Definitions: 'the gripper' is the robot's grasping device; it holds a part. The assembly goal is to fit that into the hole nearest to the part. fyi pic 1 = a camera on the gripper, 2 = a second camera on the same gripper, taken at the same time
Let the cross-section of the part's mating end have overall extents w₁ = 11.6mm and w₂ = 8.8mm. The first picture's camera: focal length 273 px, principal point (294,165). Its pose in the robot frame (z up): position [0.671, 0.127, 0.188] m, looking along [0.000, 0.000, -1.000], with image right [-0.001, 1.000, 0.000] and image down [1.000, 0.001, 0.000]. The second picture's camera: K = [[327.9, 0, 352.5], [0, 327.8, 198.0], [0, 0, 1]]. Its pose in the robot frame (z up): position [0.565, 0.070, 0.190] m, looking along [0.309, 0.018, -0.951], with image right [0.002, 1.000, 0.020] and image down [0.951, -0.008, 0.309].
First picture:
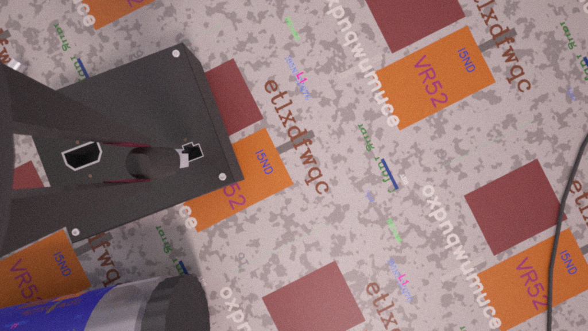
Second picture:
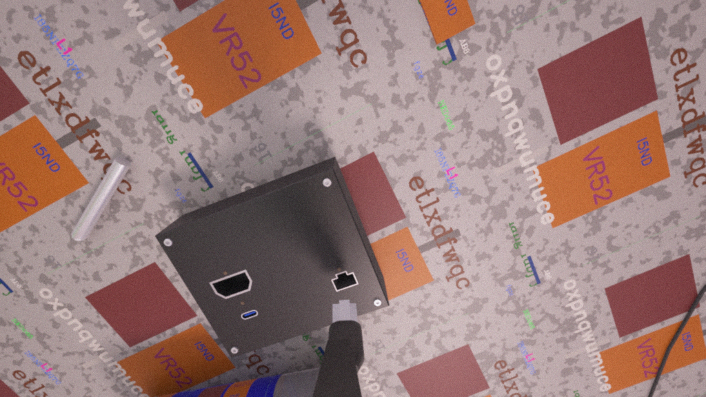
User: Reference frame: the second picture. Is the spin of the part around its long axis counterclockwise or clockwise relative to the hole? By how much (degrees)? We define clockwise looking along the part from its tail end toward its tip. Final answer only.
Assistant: Clockwise, 21 degrees
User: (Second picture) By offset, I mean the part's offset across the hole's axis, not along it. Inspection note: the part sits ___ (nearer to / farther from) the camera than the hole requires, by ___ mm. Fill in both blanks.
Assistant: Farther from, 4.0 mm
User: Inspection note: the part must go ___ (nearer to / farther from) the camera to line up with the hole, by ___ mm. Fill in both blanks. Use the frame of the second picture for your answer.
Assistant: Nearer to, 4.0 mm
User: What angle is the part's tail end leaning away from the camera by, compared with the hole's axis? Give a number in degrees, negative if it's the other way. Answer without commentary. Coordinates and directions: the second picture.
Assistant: 3
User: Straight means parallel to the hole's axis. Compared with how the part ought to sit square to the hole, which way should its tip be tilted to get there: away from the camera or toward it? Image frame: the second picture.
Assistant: Away from the camera
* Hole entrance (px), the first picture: (190,153)
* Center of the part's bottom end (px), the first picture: (177,160)
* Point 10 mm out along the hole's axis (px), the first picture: (183,152)
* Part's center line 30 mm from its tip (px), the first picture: (147,163)
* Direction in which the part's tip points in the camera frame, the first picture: [-0.03, -0.06, 1.00]
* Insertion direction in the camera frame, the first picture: [0.00, 0.00, 1.00]
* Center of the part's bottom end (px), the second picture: (344,308)
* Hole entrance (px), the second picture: (344,281)
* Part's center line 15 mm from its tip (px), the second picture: (345,330)
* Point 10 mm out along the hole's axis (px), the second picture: (344,292)
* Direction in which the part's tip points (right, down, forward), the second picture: [-0.05, -0.36, 0.93]
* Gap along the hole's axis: 18.2 mm
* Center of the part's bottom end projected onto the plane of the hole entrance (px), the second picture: (344,288)
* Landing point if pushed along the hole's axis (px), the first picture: (190,160)
